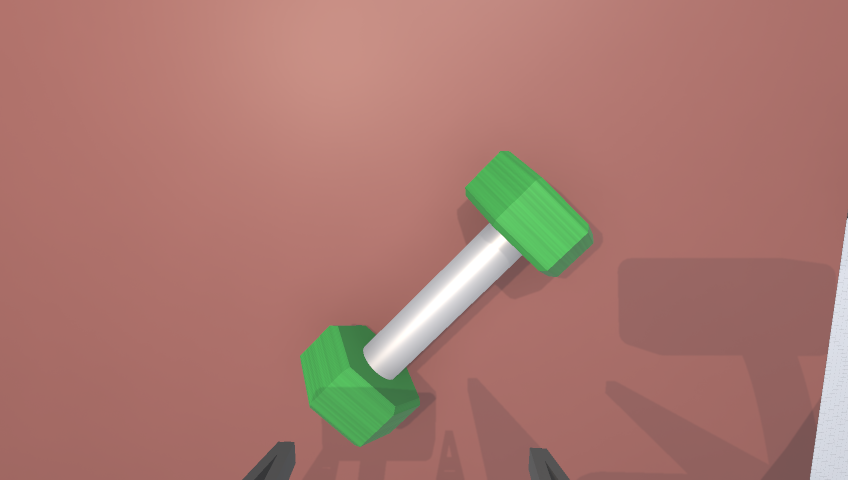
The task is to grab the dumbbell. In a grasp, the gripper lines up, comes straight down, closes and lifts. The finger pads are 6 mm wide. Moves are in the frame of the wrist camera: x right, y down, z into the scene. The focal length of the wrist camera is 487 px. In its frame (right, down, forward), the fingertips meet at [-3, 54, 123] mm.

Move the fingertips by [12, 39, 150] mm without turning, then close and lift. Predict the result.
A finger hits the dumbbell on the way in.

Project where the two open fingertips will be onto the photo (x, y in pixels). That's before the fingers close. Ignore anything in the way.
[388, 405] and [493, 407]

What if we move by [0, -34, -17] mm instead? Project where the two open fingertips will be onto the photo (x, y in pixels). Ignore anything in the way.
[274, 331] and [546, 336]

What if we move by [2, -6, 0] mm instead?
[302, 428] and [536, 433]

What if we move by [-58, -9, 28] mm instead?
[134, 383] and [322, 387]
